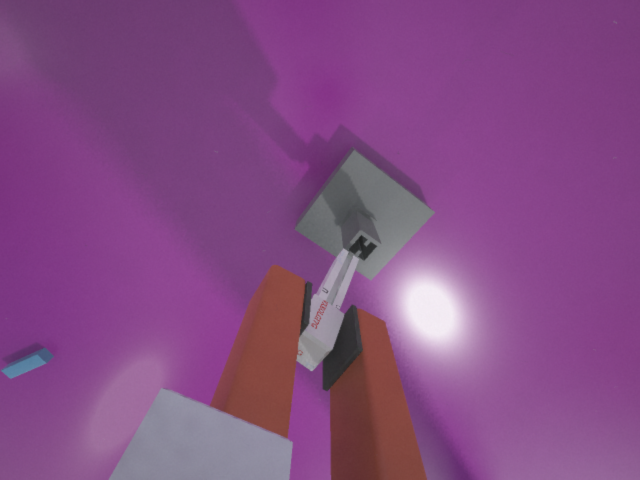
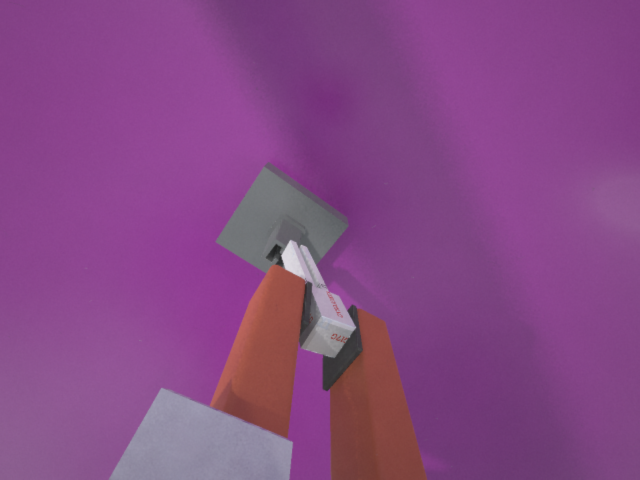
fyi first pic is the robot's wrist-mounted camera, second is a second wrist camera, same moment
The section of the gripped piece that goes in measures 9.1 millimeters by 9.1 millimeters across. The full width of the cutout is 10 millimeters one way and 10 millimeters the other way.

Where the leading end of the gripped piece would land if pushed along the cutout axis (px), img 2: (294, 248)
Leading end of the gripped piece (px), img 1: (346, 259)
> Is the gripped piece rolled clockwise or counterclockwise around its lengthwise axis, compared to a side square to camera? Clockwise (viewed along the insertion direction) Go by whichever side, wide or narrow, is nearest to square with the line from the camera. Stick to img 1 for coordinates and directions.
Clockwise
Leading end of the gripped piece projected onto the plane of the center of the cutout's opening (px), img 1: (345, 256)
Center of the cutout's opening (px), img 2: (279, 256)
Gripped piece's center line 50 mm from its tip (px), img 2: (319, 313)
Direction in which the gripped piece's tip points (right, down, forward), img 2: [-0.22, -0.39, 0.89]
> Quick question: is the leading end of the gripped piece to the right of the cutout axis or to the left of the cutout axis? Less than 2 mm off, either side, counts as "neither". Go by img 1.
Left
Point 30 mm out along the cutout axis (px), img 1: (370, 280)
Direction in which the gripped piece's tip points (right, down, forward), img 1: [0.30, -0.39, 0.87]
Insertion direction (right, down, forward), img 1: [0.04, -0.40, 0.91]
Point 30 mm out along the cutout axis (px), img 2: (268, 289)
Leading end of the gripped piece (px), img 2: (294, 251)
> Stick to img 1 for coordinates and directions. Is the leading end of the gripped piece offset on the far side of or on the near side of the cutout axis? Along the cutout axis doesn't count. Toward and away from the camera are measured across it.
Far side
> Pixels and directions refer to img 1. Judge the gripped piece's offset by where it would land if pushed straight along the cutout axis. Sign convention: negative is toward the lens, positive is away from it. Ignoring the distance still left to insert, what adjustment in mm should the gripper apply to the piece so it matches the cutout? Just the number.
-3
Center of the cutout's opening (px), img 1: (362, 248)
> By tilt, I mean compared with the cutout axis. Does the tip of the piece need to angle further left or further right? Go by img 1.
Further left
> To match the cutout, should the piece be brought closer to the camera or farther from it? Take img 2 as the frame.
Farther
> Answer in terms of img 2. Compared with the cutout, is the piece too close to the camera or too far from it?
Too close
